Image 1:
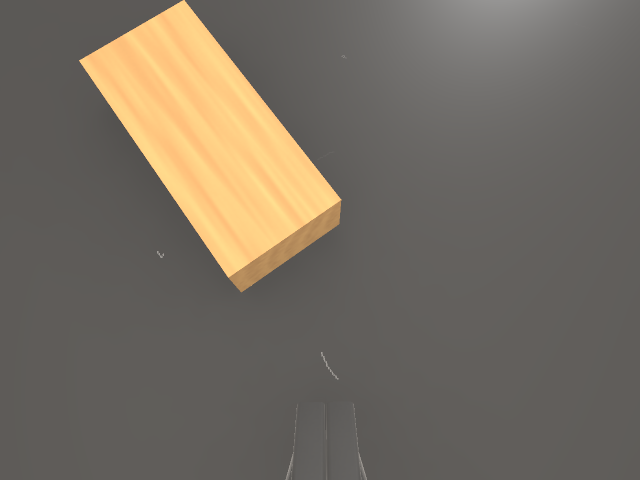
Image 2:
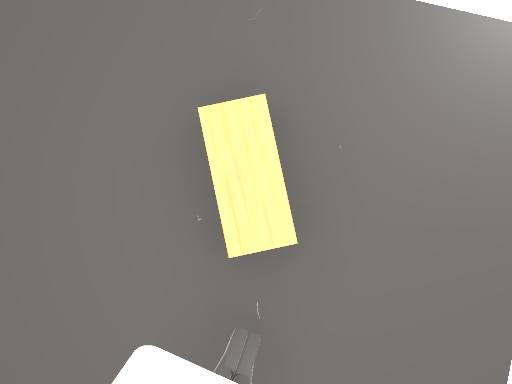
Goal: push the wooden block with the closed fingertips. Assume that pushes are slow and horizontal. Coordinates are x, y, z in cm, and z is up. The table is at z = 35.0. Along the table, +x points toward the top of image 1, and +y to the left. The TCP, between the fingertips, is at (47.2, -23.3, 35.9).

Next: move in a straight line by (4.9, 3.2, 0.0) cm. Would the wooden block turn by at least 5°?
Yes
